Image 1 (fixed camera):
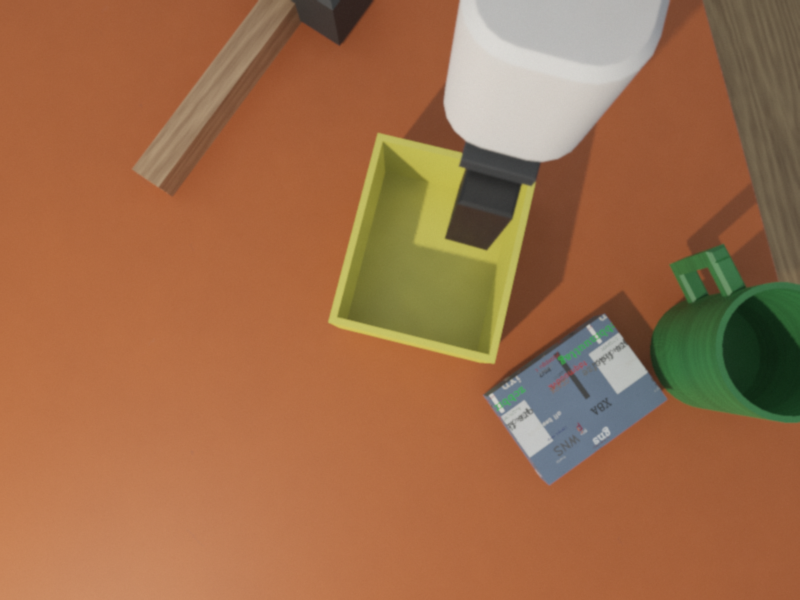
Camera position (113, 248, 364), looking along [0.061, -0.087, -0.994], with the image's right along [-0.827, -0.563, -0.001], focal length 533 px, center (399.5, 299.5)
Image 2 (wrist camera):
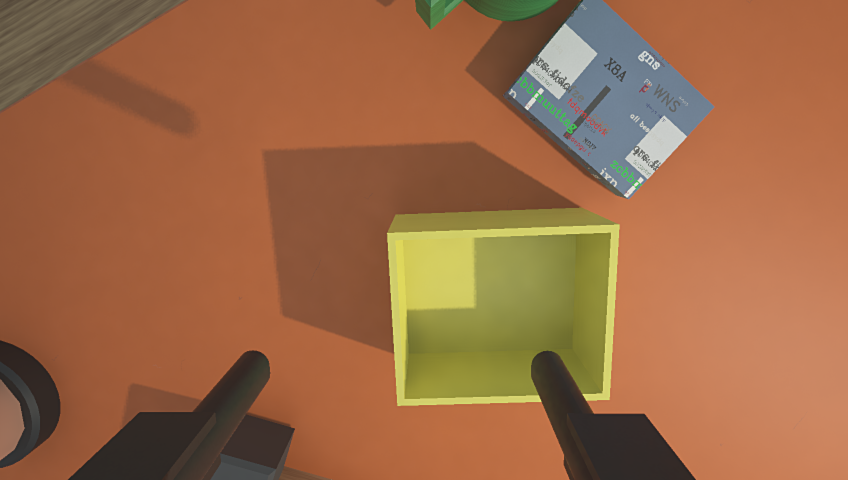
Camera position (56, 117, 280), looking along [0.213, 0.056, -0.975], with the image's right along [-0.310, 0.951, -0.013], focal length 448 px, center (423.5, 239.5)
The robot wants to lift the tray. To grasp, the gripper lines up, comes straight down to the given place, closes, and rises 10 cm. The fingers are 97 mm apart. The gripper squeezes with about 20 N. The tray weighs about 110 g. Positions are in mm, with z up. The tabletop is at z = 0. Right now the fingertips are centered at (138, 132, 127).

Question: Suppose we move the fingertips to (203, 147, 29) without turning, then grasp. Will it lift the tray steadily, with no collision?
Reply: No

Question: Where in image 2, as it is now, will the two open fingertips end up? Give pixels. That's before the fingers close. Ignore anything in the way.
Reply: (323, 386) and (480, 387)

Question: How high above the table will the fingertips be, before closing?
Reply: 29 mm

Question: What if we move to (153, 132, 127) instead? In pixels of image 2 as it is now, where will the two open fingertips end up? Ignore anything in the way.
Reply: (262, 400) and (516, 400)

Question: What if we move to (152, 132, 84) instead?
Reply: (295, 346) and (500, 346)

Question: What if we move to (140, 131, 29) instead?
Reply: (326, 286) and (491, 286)

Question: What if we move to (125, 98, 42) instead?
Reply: (270, 250) and (447, 250)

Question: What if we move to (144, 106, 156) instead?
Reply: (153, 403) and (464, 404)

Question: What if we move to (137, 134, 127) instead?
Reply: (277, 365) and (536, 366)

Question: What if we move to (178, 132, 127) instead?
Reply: (247, 454) and (493, 455)

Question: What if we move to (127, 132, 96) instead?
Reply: (302, 308) and (524, 308)
